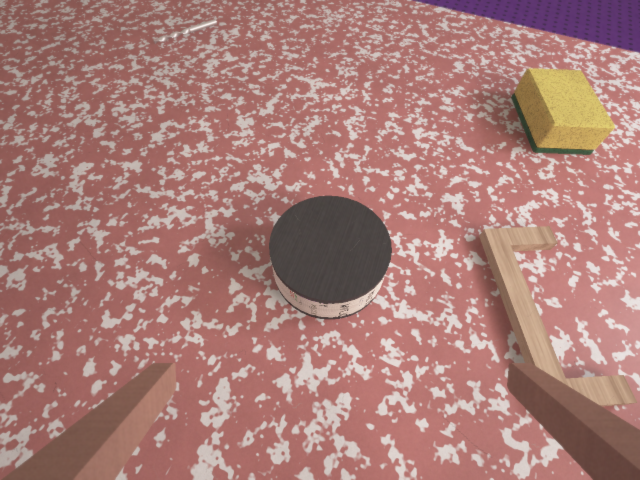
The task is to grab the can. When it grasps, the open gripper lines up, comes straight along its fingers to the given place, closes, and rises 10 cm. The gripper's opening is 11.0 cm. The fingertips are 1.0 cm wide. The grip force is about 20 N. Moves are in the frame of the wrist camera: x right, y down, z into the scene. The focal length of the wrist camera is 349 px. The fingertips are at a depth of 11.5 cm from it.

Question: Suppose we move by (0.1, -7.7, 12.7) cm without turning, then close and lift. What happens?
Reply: The fingers miss it, and close on air.
